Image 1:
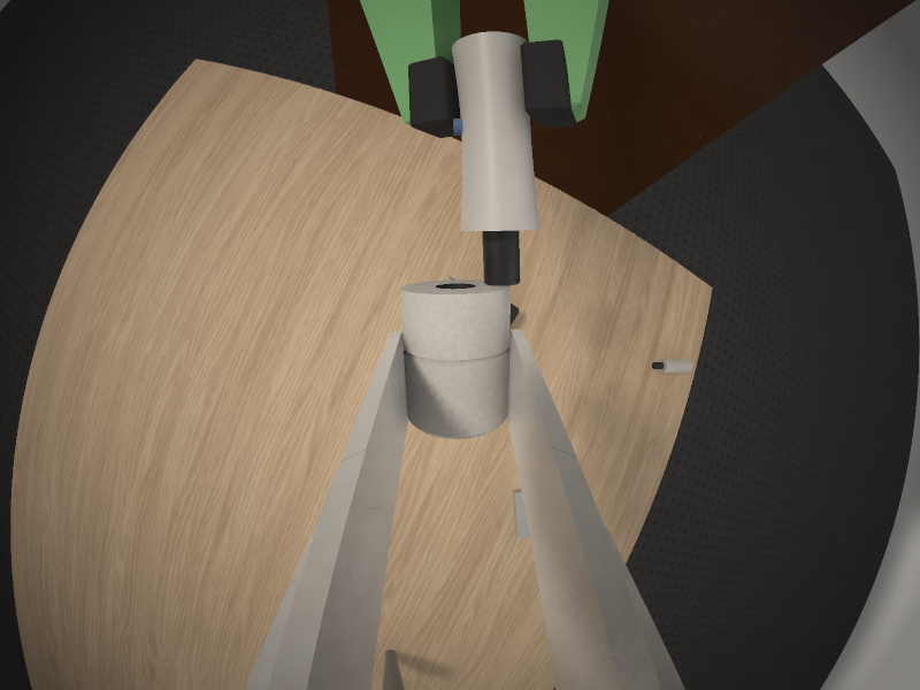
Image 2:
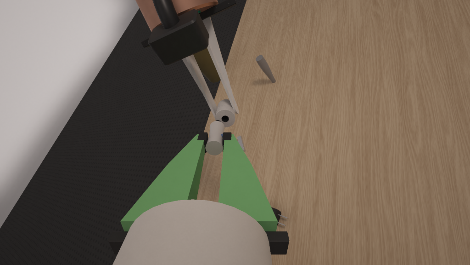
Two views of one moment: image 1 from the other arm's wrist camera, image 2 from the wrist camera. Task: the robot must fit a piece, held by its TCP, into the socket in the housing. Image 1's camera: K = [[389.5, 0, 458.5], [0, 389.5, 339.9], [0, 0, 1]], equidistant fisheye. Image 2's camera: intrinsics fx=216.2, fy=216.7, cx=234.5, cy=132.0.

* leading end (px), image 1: [502, 283]
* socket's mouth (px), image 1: [455, 286]
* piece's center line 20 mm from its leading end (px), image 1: [498, 182]
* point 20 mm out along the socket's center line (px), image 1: [453, 183]
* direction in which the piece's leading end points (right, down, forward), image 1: [0.05, 0.95, 0.30]
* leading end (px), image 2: [217, 122]
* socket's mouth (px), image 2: [225, 118]
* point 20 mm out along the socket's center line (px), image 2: [224, 128]
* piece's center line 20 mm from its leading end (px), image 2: [216, 132]
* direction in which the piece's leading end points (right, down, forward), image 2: [0.00, -0.50, 0.87]
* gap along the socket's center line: 0.3 mm
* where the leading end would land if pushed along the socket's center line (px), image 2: [217, 122]
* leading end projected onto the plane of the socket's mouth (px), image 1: [502, 284]
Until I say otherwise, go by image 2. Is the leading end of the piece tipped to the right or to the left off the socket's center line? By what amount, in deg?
left, 0.5 degrees
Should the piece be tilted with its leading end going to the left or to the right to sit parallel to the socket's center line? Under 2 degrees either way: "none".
none
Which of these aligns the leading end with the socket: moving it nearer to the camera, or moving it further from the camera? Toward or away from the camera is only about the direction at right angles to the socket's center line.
nearer
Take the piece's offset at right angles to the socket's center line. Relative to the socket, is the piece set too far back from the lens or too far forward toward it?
Too far back from the lens, 6.0 mm.
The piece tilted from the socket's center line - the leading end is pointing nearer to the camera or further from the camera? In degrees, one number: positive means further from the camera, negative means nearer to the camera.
+2.8
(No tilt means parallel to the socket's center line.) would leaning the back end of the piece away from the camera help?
yes
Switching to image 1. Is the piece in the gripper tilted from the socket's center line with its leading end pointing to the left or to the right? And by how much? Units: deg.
right, 1.7 degrees
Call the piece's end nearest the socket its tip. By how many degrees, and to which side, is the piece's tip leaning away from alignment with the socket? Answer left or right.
1.7 degrees, right
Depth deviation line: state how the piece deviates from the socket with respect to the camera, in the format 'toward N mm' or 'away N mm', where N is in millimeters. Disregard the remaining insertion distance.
away 2.0 mm
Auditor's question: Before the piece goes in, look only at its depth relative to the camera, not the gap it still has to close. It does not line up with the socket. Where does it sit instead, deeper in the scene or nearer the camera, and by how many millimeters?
Deeper in the scene, 2.0 mm
